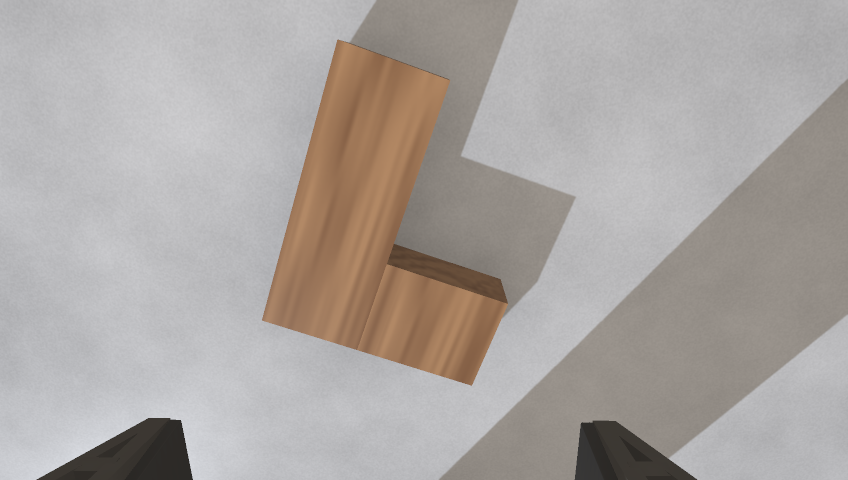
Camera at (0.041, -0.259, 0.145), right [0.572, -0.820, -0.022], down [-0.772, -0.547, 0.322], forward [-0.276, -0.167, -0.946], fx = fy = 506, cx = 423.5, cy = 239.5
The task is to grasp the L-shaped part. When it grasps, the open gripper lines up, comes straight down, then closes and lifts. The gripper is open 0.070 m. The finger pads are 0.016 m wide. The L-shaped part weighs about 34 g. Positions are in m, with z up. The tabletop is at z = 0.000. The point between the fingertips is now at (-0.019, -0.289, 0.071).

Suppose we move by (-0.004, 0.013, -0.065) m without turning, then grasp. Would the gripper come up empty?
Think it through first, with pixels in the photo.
Open fingertips: (243, 286) and (475, 286)
Their height above the table: 0.006 m
Way in: a finger hits the L-shaped part at (480, 294).
Answer: Yes

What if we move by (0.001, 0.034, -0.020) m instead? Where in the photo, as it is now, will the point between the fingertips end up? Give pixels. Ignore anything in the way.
(257, 303)
